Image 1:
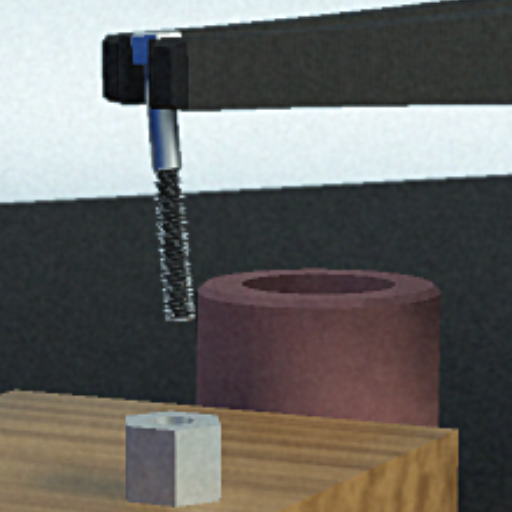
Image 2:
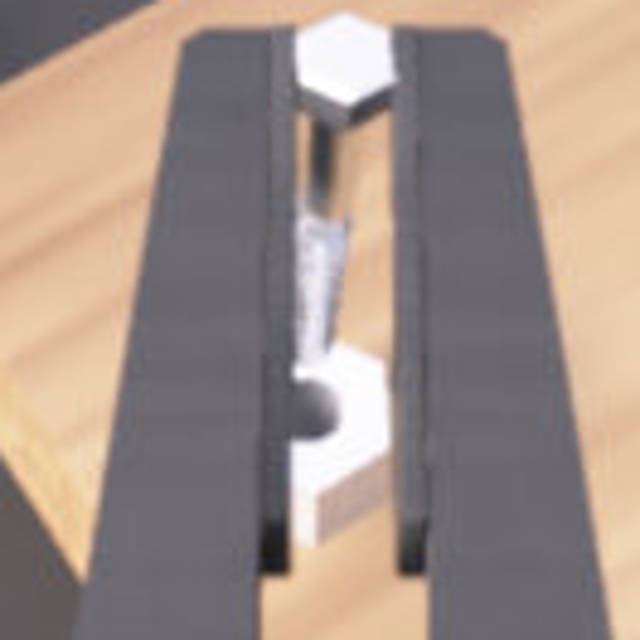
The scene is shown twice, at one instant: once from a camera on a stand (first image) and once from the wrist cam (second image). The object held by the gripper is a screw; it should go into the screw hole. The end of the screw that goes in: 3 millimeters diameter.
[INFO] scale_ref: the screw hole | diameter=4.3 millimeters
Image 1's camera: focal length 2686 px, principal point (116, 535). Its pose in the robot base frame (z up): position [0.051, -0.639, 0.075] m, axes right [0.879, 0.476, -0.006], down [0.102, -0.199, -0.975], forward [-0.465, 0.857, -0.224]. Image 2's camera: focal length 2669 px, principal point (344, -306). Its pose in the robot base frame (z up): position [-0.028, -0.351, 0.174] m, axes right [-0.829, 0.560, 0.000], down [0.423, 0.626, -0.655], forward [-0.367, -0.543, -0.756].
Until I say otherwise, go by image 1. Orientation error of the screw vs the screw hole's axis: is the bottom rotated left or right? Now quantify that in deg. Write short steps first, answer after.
Bottom at (180, 319)
20 mm back along its center line: (161, 109)
If it were straight, that would be at (180, 109)
The difference has a component of 18.4 px left
At about 10.58 px/mm, that's 18.4 / 10.58 = 1.7 mm
Its top leans asin(1.7 / 20) = 5° that way, so its bottom points right
Final answer: right, 5°

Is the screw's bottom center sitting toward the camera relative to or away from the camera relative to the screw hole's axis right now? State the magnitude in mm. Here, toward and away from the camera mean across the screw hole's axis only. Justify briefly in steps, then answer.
Image 1: bottom at (180, 319), screw hole at (172, 420)
Image 2: bottom at (307, 345), screw hole at (309, 410)
Let g be the gap along the axis, d the offset away from image 1's camera, and s the offset to the right in image 1
s ≈ 0.8 mm
In image 1 it looks 9.7 mm out along the axis: 0.98 g + 0.18 d = 9.7
In image 2 it looks 0.0 mm across the axis (right is positive): 0.86 d - 0.51 s = 0.0
Solving: g = 9.8 mm, d = 0.5 mm
Final answer: away, 0.5 mm

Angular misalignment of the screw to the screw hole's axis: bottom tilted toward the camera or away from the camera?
toward

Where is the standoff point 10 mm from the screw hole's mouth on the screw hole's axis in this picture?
(172, 317)

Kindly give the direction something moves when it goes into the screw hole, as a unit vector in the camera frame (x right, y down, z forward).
[0.01, 0.97, 0.22]

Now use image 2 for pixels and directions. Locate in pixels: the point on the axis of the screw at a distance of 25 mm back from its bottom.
(343, 81)

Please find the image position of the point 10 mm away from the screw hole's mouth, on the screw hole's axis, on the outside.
(307, 329)

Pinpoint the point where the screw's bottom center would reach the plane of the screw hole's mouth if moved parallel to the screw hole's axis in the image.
(308, 423)

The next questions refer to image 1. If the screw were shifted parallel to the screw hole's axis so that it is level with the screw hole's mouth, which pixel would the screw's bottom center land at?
(180, 419)

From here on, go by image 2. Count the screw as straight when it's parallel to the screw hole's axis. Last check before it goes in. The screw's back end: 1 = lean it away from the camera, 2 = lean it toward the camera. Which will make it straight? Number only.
2

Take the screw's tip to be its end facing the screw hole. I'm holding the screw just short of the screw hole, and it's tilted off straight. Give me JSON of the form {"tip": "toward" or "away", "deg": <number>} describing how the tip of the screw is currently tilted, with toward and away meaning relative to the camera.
{"tip": "toward", "deg": 3}

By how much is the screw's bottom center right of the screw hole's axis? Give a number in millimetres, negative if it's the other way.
0.0

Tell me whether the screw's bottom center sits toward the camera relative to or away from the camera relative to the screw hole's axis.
toward

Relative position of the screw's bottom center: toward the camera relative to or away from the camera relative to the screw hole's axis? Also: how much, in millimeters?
toward, 0.9 mm
